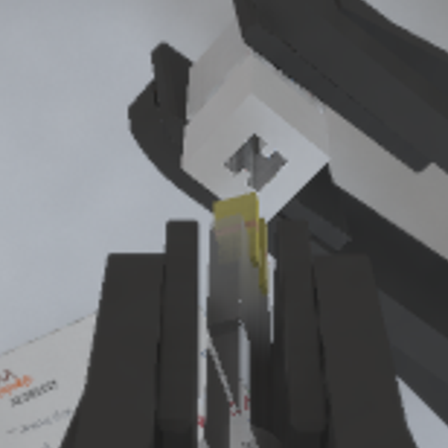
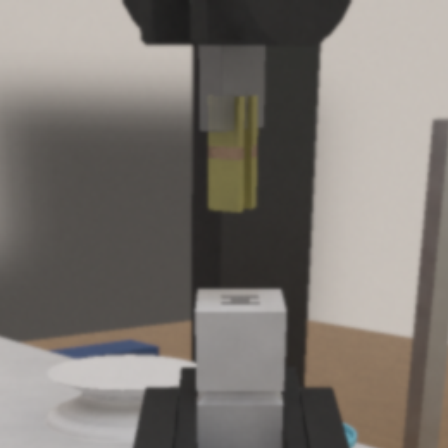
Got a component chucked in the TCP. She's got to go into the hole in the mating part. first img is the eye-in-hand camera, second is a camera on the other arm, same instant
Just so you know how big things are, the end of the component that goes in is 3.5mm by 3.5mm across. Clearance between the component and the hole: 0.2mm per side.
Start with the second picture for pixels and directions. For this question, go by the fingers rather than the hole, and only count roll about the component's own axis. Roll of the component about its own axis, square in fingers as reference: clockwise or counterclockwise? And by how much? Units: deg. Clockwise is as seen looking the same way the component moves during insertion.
18 degrees counterclockwise
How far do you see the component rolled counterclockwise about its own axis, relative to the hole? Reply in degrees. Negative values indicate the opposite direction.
-32
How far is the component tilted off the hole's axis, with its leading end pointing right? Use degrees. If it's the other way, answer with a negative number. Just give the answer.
0
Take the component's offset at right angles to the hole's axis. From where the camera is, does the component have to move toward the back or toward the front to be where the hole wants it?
front
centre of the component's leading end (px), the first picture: [240, 214]
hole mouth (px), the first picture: [255, 163]
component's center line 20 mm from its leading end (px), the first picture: [240, 348]
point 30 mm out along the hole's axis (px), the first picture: [258, 353]
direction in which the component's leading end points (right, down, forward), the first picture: [0.03, -0.61, 0.79]
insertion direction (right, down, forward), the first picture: [0.03, -0.61, 0.79]
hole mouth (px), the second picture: [240, 300]
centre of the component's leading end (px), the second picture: [232, 208]
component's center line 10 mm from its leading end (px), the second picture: [233, 102]
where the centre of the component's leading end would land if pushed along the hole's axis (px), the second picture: [232, 297]
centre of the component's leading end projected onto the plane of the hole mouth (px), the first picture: [241, 163]
